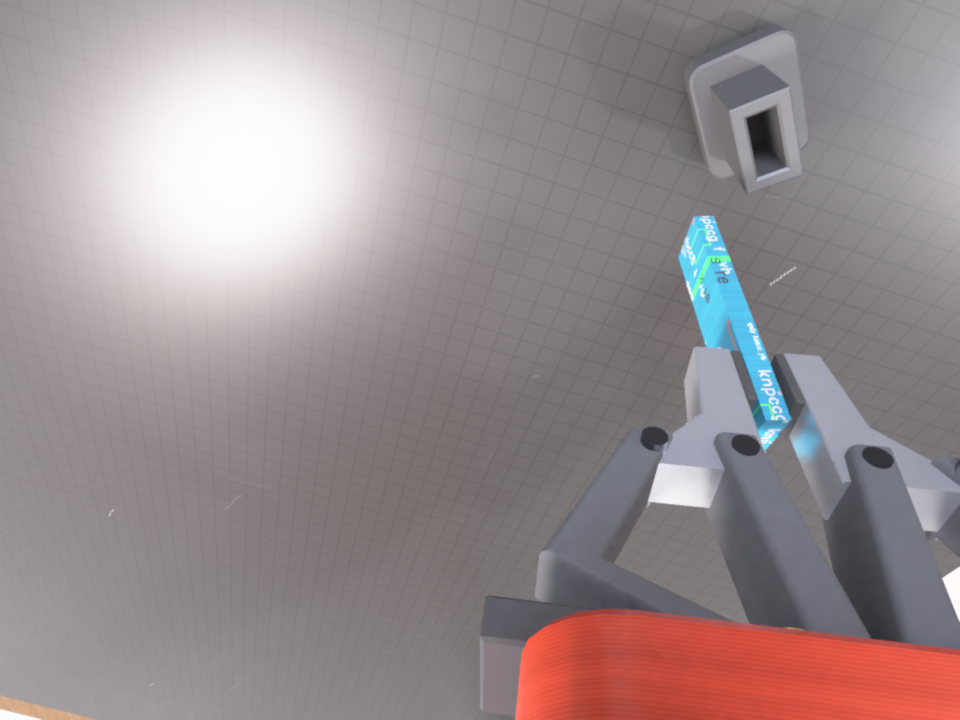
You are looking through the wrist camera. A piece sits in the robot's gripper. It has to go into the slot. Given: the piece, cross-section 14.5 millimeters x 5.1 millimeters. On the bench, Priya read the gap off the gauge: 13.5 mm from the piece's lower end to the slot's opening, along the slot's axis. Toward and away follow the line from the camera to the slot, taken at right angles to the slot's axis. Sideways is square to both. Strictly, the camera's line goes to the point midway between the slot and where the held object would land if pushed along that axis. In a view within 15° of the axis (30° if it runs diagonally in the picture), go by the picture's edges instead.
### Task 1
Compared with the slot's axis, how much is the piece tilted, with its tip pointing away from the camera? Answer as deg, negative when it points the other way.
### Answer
-18
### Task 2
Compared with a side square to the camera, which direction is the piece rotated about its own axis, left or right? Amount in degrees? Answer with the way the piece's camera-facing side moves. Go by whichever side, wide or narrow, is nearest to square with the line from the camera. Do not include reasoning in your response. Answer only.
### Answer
29° right
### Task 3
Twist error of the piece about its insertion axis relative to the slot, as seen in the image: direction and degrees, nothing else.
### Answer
clockwise 26°
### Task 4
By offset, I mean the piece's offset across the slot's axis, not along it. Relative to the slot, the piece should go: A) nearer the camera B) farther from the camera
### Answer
A
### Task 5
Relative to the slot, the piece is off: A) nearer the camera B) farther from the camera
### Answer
B
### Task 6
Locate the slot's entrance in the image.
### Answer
(767,143)
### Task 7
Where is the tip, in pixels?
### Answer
(695,237)
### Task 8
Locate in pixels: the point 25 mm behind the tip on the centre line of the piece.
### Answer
(719,308)
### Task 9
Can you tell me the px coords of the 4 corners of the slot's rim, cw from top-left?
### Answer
(746,118), (777,106), (787,168), (758,178)
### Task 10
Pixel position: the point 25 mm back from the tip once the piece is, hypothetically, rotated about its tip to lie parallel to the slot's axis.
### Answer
(712,284)
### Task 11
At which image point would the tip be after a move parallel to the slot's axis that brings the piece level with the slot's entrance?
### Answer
(687,216)
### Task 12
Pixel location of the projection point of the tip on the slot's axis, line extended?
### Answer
(782,161)
